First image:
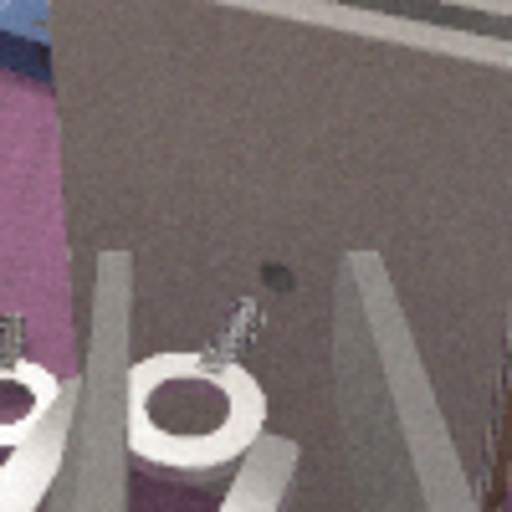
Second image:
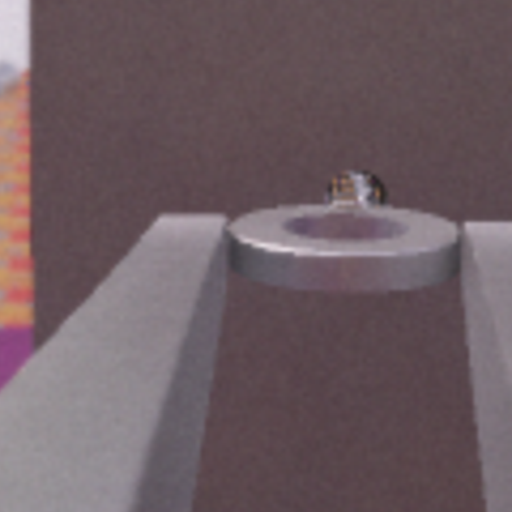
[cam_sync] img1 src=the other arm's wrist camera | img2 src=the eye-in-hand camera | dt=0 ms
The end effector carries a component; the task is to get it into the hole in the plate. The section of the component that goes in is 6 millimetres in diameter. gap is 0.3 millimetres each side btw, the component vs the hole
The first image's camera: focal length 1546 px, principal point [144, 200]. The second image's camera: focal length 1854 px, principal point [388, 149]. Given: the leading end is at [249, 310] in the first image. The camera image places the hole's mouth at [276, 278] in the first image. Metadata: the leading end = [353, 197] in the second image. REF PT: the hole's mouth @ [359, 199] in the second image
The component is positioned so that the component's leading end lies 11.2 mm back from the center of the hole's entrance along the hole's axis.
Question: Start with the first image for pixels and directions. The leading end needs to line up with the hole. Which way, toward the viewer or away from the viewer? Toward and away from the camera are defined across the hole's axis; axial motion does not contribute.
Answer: away
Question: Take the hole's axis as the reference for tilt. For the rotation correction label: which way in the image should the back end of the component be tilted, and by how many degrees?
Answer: Right, 2°
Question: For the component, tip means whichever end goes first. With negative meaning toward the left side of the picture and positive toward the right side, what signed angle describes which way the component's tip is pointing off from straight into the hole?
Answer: +2°
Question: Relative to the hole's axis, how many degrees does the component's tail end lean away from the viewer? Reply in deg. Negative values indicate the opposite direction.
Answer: -3
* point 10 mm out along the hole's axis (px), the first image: [254, 320]
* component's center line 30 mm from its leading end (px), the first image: [169, 445]
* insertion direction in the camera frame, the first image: [0.40, -0.62, 0.68]
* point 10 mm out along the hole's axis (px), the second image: [357, 221]
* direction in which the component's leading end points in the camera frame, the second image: [0.01, -0.17, 0.99]
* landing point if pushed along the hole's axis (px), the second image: [355, 173]
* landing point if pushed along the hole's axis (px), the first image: [274, 263]
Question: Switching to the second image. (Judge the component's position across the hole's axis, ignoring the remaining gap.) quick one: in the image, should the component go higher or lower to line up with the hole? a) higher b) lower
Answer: b
